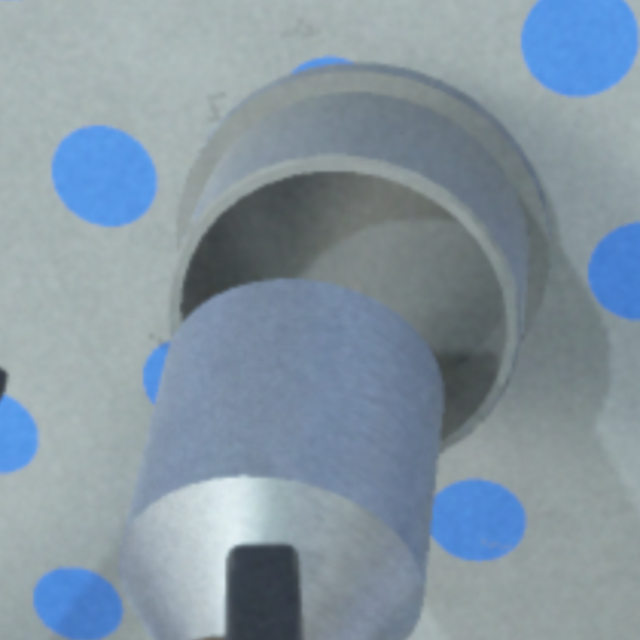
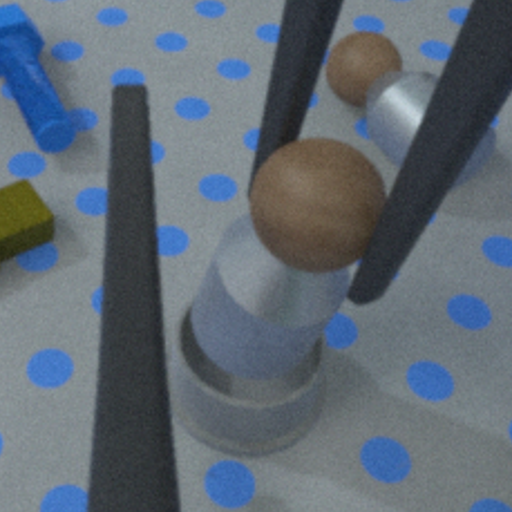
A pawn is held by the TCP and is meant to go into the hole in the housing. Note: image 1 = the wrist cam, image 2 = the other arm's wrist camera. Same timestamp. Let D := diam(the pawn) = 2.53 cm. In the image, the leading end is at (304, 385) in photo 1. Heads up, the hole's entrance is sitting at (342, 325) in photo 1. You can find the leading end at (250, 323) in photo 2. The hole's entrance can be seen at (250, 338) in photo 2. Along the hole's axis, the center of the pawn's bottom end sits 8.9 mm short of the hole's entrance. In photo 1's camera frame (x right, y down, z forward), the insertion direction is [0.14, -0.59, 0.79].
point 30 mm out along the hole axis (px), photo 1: (295, 504)
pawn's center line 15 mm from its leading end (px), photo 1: (283, 506)
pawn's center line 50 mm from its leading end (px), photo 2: (329, 184)
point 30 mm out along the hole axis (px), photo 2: (266, 247)
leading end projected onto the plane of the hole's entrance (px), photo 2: (246, 348)
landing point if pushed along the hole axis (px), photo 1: (317, 337)
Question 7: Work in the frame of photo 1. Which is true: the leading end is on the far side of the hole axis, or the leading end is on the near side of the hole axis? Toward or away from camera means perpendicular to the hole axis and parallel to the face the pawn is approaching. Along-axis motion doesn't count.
far side
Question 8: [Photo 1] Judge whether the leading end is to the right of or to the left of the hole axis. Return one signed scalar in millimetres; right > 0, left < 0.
-1.9
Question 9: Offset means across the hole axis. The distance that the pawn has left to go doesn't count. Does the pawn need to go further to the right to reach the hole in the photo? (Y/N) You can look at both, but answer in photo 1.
Y
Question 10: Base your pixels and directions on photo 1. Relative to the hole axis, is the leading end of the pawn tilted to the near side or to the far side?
near side
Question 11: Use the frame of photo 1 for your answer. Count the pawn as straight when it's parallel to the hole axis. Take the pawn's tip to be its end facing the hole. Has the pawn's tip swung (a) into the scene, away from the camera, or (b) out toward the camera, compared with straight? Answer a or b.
b
